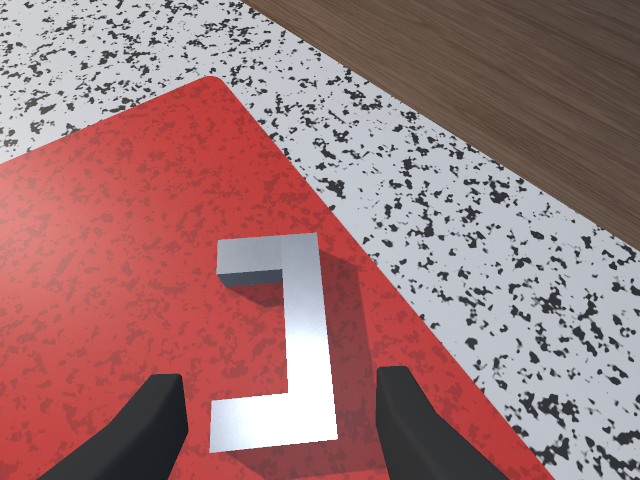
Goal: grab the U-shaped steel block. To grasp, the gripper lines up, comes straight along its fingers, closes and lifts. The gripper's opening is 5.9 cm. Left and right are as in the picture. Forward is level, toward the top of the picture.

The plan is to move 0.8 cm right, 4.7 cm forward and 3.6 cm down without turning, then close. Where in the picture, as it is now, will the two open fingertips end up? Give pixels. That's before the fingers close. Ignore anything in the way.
(246, 294) and (374, 290)

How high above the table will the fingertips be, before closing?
1.8 cm

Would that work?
Yes.

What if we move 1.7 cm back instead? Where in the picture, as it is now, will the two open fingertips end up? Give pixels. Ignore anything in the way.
(175, 469) and (380, 461)

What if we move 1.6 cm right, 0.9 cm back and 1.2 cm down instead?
(241, 436) and (418, 428)
